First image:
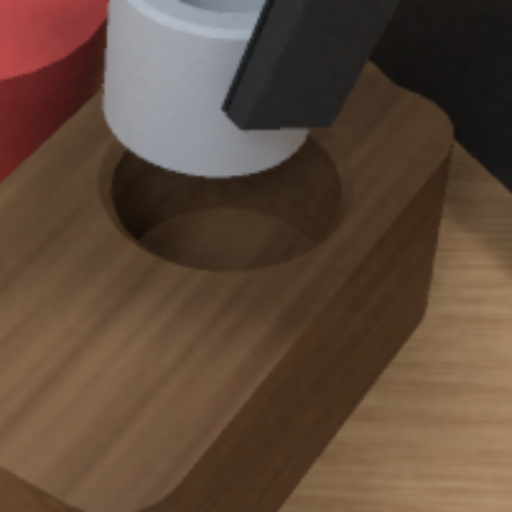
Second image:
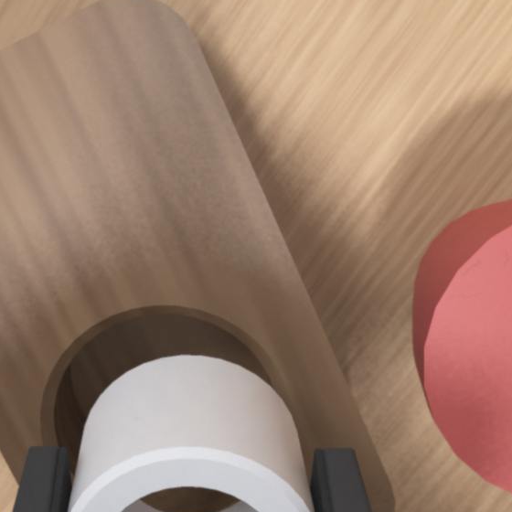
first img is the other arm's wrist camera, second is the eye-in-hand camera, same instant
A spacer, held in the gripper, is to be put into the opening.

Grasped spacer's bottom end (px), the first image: [207, 108]
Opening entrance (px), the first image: [226, 177]
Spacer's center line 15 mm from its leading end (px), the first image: [216, 28]
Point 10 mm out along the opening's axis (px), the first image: [226, 130]
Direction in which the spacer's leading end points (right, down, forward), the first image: [-0.08, 0.69, 0.72]
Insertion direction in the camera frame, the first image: [0.01, 0.65, 0.76]
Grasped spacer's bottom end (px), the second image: [189, 452]
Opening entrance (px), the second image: [165, 425]
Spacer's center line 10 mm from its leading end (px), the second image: [189, 491]
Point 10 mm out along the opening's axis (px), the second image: [163, 453]
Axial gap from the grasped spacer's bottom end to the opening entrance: 12 mm
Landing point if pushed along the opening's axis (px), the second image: [189, 419]
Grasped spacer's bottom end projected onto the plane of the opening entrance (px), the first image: [207, 166]

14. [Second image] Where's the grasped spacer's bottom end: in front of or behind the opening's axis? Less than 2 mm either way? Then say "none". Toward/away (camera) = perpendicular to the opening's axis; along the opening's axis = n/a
none

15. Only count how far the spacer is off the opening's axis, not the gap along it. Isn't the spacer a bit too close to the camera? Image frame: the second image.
Yes

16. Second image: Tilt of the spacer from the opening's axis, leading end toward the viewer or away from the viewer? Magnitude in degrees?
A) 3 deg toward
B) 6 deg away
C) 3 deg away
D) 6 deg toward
D

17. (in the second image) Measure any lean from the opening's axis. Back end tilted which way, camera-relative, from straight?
Away from the camera.

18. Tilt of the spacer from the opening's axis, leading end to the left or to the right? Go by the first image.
Left

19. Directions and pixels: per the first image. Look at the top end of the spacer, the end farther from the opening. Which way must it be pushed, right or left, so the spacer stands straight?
Left
